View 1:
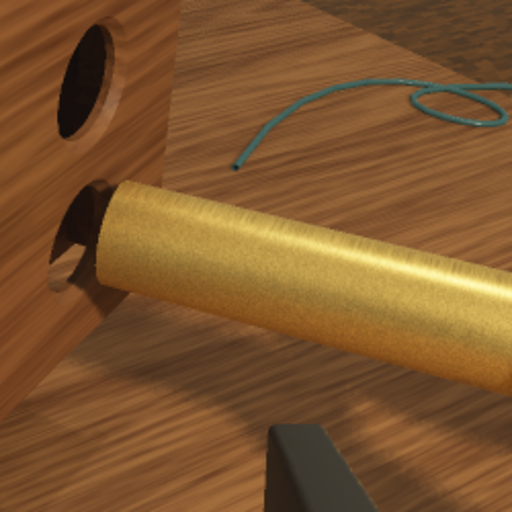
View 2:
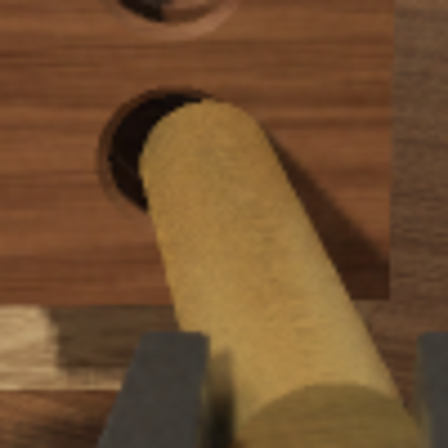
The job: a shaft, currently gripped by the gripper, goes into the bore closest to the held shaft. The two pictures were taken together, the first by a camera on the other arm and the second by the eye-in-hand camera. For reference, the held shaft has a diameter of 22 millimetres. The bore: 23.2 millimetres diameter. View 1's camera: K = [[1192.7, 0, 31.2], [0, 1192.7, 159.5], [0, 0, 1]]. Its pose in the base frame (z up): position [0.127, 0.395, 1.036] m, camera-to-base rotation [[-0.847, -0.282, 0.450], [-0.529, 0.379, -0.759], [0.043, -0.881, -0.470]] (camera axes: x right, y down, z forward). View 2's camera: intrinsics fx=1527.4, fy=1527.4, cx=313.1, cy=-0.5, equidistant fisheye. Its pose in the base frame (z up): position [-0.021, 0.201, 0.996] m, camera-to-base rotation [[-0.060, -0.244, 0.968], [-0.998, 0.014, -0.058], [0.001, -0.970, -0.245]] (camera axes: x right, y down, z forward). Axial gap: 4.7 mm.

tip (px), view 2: [206, 164]
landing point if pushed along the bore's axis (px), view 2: [206, 154]

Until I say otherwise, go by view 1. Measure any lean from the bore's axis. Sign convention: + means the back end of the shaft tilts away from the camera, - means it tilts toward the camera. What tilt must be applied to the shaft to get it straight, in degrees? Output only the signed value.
-6

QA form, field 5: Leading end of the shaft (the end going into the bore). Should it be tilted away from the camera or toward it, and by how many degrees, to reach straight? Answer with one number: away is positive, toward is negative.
6°
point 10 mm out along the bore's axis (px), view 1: [125, 257]
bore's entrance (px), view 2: [175, 162]

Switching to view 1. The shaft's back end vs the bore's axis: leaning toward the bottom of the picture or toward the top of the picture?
up

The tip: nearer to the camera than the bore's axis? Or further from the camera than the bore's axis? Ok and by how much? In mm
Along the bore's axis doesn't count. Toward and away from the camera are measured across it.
4 mm further

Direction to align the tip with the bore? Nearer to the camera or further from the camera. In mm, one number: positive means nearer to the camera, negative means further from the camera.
4
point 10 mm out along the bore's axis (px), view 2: [173, 183]
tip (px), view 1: [115, 232]
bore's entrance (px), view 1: [82, 242]
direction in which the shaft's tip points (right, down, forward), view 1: [-0.91, -0.22, 0.35]
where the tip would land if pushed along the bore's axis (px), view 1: [95, 225]
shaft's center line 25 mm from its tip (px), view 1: [233, 262]

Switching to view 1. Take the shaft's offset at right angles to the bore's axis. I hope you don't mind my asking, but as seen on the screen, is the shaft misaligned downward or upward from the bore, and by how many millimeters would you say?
Upward, 4 mm
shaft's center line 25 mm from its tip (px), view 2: [227, 218]

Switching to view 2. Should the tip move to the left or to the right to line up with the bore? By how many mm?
5 mm left

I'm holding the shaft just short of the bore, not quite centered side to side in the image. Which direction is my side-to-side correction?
Leftward.
